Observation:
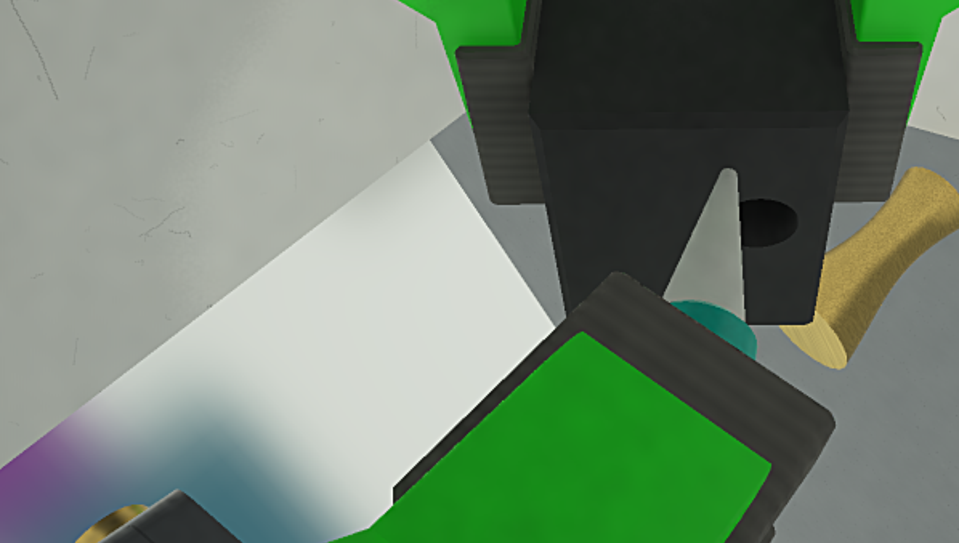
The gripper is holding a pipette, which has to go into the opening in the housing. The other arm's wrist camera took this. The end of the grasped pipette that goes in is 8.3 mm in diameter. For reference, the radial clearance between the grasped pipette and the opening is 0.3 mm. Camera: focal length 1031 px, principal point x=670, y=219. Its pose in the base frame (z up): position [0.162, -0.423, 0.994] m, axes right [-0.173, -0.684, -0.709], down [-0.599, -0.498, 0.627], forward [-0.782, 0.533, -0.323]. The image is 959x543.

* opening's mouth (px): x=758, y=223
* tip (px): x=728, y=174
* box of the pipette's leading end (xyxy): [720, 168, 737, 180]
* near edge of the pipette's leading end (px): x=728, y=168
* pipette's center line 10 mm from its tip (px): x=714, y=249
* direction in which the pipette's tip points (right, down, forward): [0.17, -0.73, 0.66]
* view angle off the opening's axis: 53.0°
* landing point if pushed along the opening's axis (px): x=728, y=156
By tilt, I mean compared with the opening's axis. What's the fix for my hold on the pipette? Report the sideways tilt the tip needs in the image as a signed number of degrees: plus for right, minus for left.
-9.2°
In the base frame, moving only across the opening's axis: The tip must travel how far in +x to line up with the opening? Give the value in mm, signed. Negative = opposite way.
-11.9
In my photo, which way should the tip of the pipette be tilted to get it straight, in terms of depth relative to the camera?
Toward the camera
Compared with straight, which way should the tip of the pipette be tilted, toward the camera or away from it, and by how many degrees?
Toward the camera, 5.7°
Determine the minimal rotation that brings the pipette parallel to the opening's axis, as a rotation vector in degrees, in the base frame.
[9, -4, -5]
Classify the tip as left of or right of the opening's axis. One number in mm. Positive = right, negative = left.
-2.8
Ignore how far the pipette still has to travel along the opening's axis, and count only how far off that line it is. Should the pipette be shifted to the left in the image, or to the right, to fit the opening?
It should be shifted to the right.
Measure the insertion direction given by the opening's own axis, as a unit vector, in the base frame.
[0.00, 0.72, -0.70]
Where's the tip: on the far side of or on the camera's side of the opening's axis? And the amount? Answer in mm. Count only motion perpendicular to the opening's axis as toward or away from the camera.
11.7 mm to the camera's side
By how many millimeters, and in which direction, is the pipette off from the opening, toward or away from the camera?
11.7 mm toward the camera
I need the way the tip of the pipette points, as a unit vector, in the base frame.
[-0.11, 0.60, -0.79]
